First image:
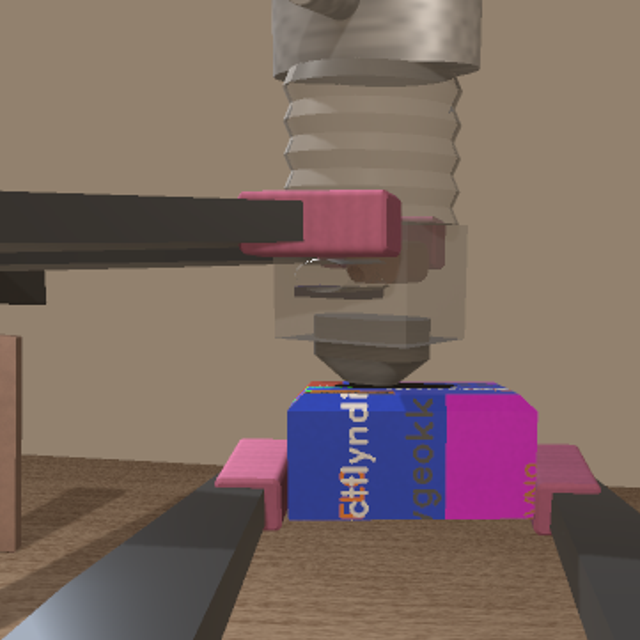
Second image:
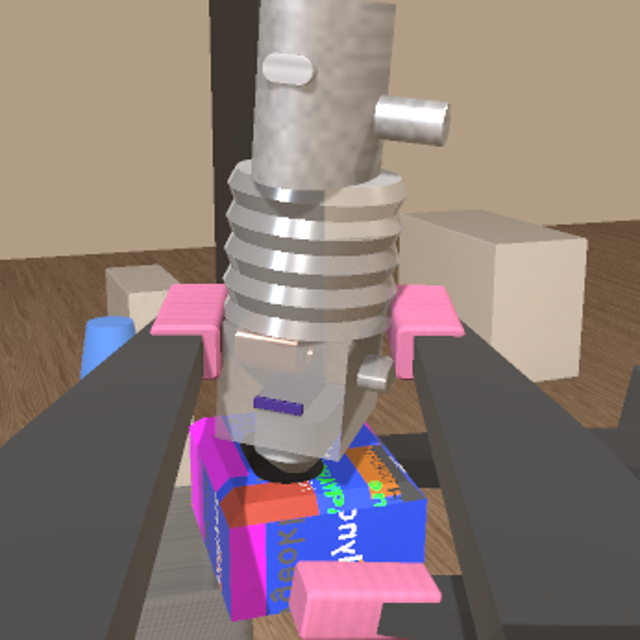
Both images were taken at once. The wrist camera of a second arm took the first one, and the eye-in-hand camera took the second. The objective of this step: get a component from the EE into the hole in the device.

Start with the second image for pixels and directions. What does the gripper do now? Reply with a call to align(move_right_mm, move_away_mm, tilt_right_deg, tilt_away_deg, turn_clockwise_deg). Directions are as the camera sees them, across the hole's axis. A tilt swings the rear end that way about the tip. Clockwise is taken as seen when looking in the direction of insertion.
align(-2.2, 3.1, -4, -1, -33)
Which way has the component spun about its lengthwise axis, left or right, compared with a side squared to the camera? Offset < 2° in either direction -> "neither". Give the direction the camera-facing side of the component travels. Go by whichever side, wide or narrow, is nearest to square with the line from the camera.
Left
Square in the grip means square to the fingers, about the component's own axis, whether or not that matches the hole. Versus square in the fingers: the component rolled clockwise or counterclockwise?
Clockwise
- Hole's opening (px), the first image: (395, 385)
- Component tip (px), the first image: (371, 382)
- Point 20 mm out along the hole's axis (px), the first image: (396, 242)
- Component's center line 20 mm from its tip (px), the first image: (372, 236)
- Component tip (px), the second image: (297, 460)
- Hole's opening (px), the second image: (281, 454)
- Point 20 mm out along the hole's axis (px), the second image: (280, 322)
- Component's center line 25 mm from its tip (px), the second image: (310, 289)
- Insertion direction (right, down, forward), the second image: [-0.02, 0.95, 0.32]
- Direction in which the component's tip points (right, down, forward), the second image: [-0.09, 0.95, 0.29]
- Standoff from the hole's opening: 0.6 mm
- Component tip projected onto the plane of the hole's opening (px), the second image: (297, 464)
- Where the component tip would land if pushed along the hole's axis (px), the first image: (371, 386)
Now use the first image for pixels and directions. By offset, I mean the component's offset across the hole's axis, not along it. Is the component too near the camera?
Yes
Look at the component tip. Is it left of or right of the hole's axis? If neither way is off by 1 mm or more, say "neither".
Left
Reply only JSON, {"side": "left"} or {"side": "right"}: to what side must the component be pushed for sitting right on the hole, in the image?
{"side": "right"}
